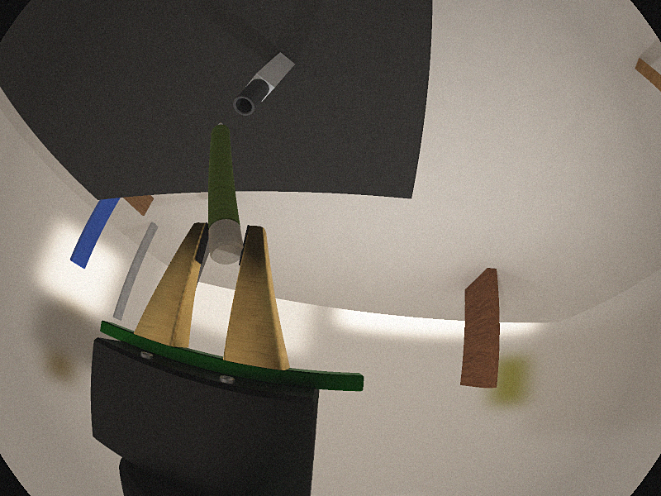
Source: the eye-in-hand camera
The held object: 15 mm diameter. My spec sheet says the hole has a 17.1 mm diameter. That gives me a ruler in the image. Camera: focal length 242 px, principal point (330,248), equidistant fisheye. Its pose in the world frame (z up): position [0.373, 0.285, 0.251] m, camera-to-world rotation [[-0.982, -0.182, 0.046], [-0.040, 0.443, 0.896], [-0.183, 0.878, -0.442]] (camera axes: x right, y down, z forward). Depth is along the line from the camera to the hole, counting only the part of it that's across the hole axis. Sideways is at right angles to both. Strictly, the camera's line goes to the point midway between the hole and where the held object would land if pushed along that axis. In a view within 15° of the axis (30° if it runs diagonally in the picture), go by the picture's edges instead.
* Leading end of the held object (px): (220,122)
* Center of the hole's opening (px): (243,106)
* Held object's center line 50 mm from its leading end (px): (220,147)
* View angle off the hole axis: 41°
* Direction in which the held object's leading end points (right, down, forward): [-0.35, -0.75, 0.55]
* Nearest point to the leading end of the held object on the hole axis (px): (227,126)
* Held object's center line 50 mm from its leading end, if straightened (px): (191,162)
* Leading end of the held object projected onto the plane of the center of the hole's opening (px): (237,103)

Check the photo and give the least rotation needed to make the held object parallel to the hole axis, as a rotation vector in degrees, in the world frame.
[-11, 31, 0]

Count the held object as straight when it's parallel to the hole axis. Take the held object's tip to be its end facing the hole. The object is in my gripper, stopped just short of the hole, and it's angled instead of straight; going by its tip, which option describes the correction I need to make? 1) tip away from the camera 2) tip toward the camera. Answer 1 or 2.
2

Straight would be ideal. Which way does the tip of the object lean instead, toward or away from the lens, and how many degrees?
Away from the lens, 30°

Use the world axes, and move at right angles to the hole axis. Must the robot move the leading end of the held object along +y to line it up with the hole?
Yes

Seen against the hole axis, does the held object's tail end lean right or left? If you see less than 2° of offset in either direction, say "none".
Right

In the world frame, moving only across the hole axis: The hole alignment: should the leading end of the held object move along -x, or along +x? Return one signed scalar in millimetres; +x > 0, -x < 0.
-6.0

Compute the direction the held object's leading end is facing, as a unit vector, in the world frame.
[0.51, 0.17, -0.84]
